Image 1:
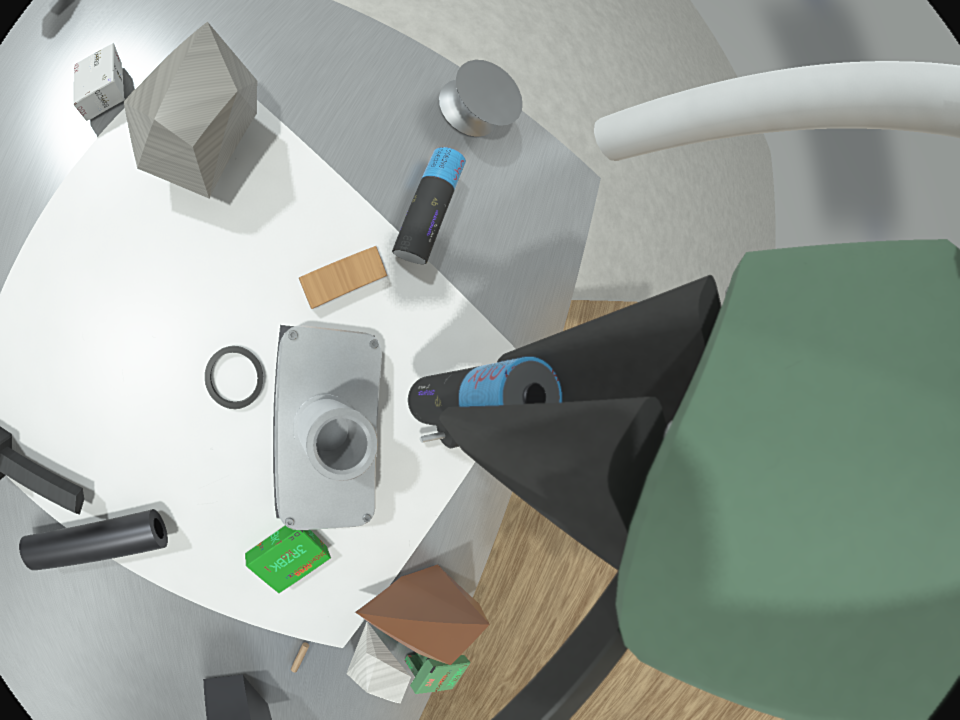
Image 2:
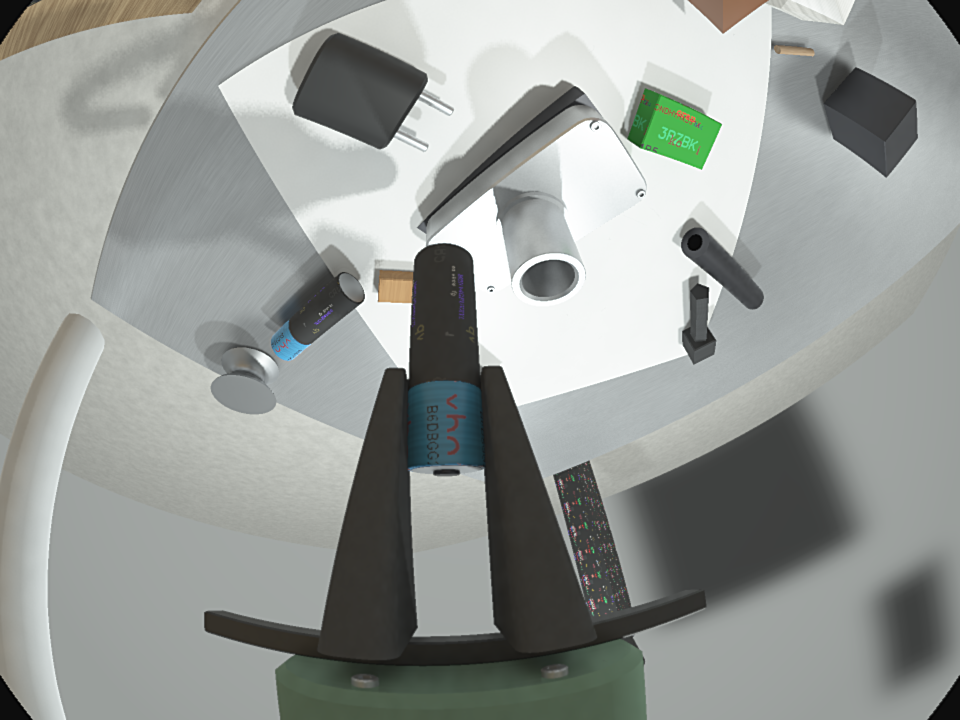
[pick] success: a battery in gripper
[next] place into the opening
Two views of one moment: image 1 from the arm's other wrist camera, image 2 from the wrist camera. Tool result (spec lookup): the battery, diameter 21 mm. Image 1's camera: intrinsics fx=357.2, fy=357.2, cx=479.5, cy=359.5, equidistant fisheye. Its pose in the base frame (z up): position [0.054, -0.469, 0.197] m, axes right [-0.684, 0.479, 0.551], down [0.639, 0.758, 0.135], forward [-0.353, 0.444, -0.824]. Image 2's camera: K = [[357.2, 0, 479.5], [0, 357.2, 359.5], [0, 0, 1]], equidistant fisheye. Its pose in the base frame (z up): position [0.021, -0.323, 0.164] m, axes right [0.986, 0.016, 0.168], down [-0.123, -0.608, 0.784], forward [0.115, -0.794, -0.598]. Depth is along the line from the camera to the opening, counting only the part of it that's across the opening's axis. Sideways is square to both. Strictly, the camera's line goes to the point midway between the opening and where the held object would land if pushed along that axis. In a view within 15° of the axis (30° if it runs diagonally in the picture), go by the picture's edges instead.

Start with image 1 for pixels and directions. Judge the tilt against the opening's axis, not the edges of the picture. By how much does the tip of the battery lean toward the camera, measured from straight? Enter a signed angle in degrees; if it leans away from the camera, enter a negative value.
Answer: -6.6°
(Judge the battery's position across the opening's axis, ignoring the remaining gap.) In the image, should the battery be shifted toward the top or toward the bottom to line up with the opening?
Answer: Toward the bottom
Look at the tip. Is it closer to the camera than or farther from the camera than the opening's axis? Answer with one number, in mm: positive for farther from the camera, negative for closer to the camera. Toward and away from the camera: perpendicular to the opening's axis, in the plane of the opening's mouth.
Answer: 26.9
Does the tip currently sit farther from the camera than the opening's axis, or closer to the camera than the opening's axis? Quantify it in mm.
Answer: 26.9 mm farther
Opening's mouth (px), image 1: (342, 445)
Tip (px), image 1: (430, 400)
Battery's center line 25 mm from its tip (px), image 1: (456, 399)
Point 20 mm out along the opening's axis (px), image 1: (355, 457)
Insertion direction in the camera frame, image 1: [-0.57, 0.00, 0.82]
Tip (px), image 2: (443, 262)
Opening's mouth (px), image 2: (549, 281)
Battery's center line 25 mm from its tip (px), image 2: (443, 323)
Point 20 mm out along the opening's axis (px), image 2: (559, 322)
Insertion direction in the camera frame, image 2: [-0.07, -0.85, 0.53]
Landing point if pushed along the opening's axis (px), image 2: (443, 259)
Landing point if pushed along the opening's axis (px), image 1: (429, 399)
